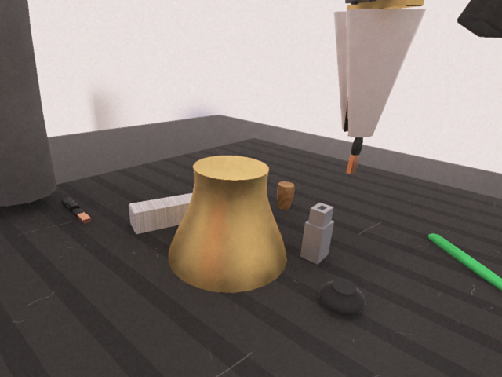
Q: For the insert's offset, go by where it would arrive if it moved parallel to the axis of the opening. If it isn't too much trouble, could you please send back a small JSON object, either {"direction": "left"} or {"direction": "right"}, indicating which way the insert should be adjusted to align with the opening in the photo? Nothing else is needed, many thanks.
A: {"direction": "left"}
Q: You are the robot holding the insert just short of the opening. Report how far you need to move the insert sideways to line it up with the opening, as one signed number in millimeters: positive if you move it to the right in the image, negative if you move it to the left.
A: -17.9 mm
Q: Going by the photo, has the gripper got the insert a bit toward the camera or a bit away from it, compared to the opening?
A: A bit away from the camera, 17.6 mm.
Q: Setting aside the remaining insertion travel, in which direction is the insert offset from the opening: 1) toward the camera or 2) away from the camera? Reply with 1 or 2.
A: 2
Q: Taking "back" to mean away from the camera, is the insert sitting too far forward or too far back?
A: too far back
